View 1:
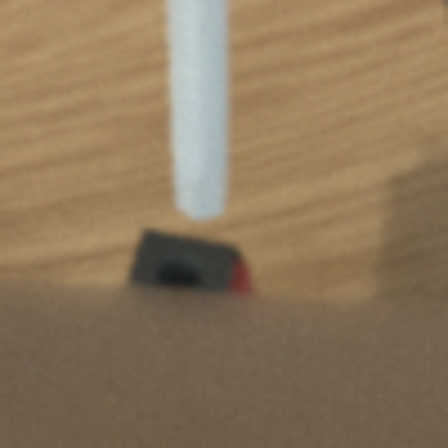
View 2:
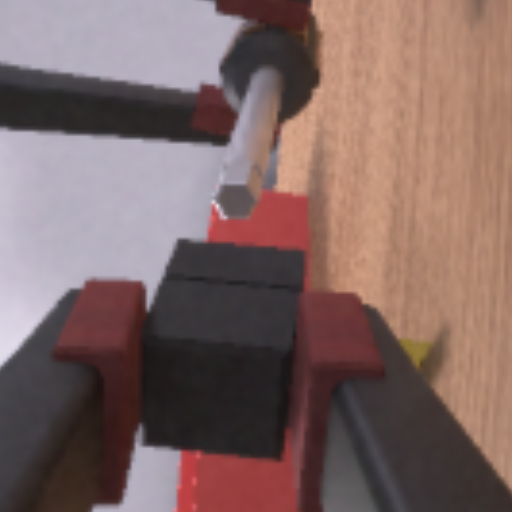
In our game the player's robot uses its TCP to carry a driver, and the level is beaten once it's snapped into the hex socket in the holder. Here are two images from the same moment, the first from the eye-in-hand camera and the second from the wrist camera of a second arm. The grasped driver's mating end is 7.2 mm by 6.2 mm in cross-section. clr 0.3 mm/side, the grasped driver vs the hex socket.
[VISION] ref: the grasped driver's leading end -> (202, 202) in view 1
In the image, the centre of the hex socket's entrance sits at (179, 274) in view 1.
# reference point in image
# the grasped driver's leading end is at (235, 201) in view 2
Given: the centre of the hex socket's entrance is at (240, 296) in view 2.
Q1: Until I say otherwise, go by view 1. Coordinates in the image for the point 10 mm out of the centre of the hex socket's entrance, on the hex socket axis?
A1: (185, 238)
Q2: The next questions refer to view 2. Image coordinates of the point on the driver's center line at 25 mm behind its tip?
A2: (248, 154)
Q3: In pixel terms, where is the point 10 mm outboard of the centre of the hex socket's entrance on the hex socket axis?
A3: (249, 261)
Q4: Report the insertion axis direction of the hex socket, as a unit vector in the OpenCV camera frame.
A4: [-0.15, 0.46, -0.88]
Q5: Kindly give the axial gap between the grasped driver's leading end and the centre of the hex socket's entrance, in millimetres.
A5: 25
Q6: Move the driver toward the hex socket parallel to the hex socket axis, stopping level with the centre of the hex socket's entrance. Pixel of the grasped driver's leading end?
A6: (209, 279)
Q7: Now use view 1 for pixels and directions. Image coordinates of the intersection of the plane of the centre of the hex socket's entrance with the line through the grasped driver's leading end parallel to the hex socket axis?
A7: (188, 296)
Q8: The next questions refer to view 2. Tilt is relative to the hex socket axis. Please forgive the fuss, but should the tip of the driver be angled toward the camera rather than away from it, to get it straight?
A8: No
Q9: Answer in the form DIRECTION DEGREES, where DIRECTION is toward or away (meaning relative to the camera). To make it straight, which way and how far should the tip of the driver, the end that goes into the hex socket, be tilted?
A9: away 6
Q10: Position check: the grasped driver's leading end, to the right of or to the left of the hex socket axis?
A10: left
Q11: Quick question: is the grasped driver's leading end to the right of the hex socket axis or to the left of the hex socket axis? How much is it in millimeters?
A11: 4 mm left
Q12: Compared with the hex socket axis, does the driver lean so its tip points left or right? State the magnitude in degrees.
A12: 1° right
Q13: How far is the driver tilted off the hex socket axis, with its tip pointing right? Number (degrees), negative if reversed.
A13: +1
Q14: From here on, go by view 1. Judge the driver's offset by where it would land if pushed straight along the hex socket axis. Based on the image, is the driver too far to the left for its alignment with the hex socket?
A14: No
